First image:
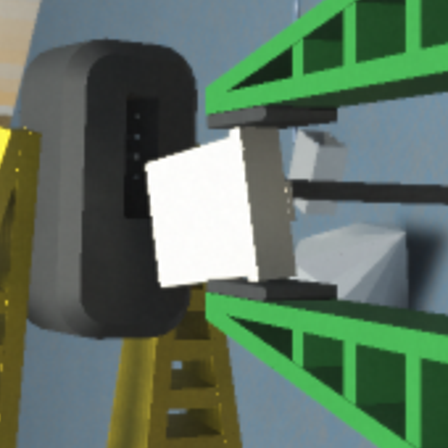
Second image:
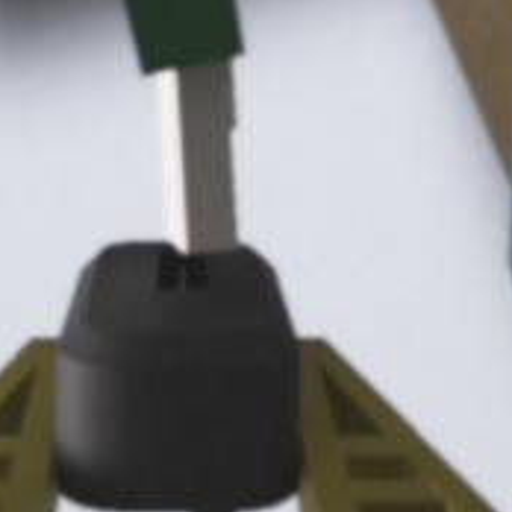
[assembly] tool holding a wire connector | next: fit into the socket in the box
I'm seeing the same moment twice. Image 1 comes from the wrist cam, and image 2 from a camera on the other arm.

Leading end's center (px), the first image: [168, 223]
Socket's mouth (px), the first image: [141, 156]
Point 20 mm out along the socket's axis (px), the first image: [220, 153]
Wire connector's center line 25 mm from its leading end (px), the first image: [264, 203]
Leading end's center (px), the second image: [201, 244]
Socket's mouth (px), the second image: [182, 268]
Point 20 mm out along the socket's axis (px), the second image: [182, 90]
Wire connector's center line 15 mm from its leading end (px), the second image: [192, 100]
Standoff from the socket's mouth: 4.8 mm
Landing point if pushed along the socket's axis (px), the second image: [201, 290]
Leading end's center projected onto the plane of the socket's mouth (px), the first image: [151, 223]
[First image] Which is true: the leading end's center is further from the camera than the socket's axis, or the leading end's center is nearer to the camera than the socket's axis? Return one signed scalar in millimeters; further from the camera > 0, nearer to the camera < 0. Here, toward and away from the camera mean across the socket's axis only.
1.6
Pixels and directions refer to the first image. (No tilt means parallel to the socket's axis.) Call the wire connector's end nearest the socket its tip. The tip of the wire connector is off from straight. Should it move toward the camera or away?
toward
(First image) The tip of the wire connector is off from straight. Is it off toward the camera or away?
away
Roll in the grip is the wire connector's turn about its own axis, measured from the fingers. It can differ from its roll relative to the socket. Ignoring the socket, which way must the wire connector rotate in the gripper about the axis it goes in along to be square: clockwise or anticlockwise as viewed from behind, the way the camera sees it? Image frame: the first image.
clockwise
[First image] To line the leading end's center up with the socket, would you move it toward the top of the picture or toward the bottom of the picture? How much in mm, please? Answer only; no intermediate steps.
Up, 9.8 mm
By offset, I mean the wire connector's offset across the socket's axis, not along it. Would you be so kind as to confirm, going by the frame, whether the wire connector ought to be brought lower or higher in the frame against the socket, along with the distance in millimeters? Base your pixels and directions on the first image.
Higher, 9.8 mm
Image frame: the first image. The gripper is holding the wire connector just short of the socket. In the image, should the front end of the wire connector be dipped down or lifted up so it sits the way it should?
up
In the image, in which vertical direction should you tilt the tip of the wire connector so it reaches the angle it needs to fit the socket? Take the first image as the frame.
Up
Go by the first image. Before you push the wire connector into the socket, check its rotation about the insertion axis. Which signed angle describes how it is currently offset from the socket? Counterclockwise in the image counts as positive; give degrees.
+5.6°
